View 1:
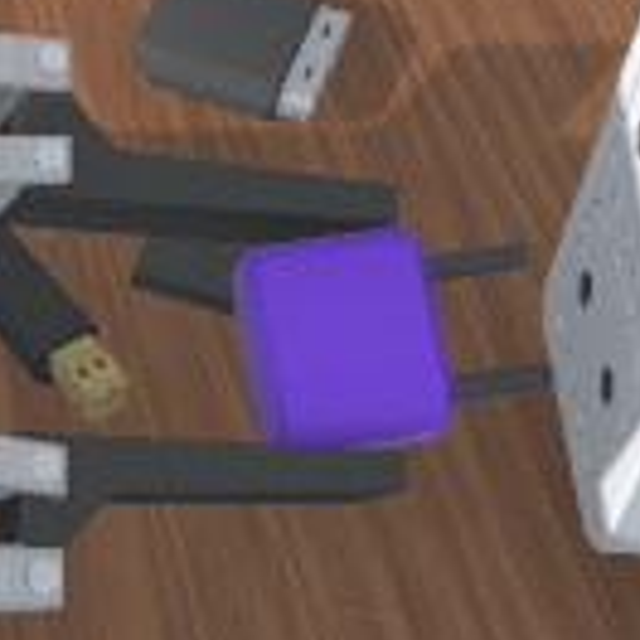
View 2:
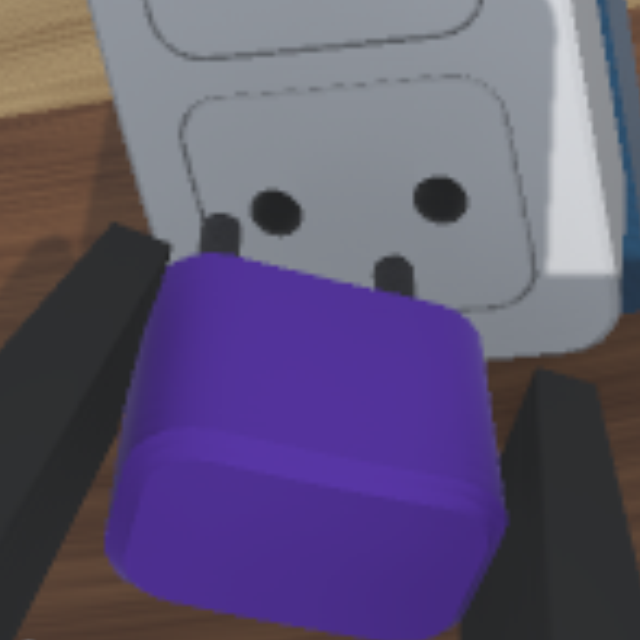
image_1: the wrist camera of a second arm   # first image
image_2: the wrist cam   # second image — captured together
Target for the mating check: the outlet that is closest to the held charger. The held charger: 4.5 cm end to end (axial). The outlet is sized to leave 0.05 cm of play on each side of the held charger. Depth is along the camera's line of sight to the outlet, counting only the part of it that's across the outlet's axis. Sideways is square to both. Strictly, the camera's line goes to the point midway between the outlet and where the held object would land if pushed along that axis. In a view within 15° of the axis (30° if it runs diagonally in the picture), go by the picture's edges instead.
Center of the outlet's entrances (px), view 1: (595, 336)
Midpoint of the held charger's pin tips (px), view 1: (537, 313)
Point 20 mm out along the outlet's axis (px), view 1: (466, 328)
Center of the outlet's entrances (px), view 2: (357, 207)
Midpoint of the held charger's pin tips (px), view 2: (308, 248)
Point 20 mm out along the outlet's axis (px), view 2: (320, 304)
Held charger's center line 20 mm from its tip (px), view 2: (305, 368)
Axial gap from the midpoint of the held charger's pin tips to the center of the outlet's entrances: 0.84 cm
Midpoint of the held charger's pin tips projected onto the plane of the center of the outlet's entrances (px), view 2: (324, 210)
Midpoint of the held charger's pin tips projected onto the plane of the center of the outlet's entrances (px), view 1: (591, 317)
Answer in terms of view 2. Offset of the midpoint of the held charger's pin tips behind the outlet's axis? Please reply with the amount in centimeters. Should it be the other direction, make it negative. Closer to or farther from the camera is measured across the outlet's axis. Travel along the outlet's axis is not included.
+0.20
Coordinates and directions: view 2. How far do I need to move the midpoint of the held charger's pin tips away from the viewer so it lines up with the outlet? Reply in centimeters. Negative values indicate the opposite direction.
-0.20
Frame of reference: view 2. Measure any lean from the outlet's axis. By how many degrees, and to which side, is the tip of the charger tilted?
12° to the left
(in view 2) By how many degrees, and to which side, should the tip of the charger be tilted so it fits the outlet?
12° to the right
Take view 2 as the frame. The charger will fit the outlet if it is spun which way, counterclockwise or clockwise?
counterclockwise
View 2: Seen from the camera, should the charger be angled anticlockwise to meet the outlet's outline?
Yes
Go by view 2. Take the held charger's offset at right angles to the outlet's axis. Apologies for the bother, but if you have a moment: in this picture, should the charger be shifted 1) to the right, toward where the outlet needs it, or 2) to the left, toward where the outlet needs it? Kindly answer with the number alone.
1
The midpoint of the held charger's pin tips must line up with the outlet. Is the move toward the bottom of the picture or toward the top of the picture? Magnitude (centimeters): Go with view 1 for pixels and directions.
0.29 cm down
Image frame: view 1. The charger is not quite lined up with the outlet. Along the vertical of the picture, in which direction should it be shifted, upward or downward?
Downward
